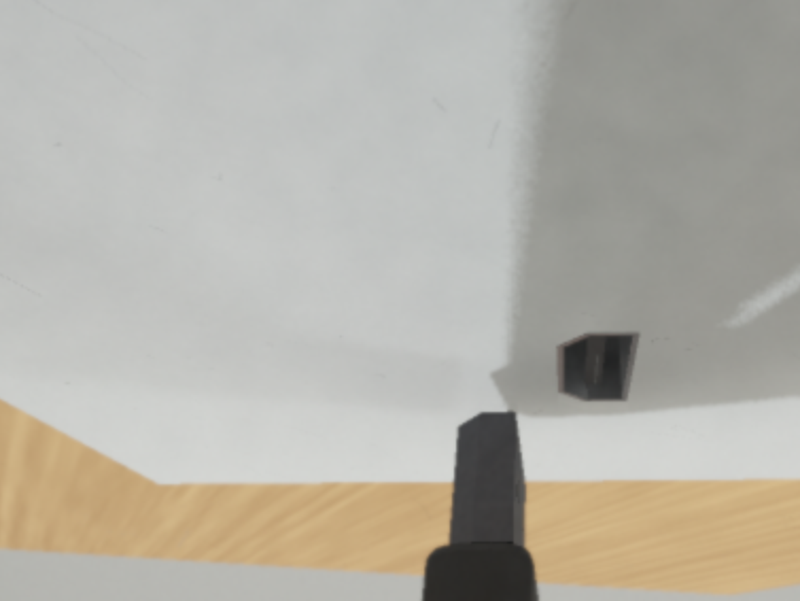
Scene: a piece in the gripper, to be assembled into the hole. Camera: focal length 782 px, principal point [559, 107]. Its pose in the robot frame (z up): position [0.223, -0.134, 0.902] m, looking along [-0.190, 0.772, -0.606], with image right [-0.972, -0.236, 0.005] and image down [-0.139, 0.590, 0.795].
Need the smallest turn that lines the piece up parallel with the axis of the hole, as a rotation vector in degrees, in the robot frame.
[-8, -1, 0]
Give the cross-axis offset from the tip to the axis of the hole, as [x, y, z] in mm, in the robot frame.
[-6.4, -7.5, 0.0]
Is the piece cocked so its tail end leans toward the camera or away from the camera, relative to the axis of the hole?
Toward
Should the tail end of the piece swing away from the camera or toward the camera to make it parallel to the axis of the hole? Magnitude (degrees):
Away, 8 degrees
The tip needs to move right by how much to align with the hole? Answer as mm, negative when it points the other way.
8
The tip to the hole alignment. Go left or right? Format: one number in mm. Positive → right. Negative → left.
8
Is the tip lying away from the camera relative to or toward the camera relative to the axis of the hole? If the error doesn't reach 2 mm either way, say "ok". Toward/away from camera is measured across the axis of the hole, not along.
Away
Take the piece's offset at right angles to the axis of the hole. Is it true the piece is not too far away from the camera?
No
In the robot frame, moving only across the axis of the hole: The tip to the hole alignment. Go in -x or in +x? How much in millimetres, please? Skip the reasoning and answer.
-x, 6 mm
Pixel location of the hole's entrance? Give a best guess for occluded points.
[595, 370]
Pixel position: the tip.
[493, 449]
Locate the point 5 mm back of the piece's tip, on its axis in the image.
[490, 517]
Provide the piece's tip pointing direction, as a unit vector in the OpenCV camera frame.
[-0.01, -0.70, 0.71]
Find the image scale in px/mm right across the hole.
13.0
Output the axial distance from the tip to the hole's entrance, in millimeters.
4 mm
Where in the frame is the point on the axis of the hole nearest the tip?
[597, 428]
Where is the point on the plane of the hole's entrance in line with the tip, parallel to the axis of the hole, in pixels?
[495, 394]
